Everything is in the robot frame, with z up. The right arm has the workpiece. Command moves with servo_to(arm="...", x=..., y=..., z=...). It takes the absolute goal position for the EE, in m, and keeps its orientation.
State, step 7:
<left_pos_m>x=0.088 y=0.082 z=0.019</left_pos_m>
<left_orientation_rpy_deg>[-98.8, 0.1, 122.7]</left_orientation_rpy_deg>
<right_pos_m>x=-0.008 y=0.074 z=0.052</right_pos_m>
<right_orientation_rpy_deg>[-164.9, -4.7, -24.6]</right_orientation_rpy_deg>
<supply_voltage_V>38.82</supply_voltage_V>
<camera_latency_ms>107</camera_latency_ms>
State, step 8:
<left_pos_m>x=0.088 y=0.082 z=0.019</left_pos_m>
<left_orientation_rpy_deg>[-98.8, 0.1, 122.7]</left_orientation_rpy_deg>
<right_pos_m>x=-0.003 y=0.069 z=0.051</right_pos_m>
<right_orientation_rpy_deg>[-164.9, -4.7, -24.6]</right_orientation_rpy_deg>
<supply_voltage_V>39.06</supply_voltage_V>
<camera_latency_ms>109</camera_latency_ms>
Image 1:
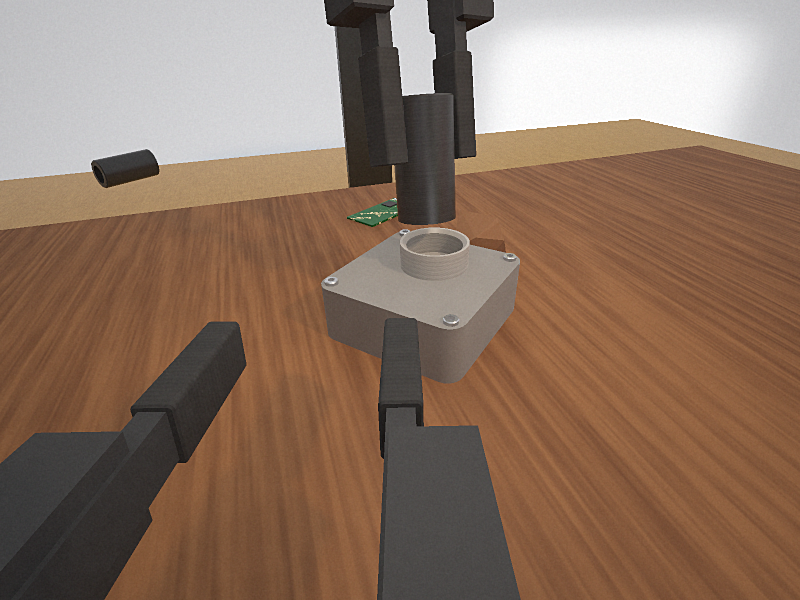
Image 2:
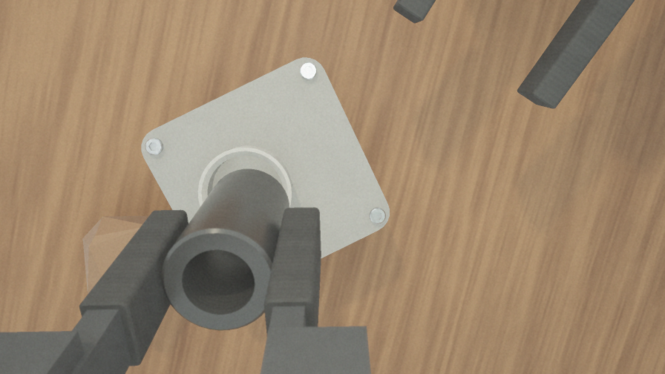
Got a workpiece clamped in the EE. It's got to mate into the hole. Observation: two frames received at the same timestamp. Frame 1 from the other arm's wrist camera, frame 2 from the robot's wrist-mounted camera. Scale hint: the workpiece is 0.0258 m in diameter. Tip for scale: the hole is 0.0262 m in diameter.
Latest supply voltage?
39.06 V

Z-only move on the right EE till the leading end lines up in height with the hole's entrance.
servo_to(arm="right", x=-0.003, y=0.069, z=0.040)

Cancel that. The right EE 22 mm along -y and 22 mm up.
servo_to(arm="right", x=-0.003, y=0.047, z=0.073)
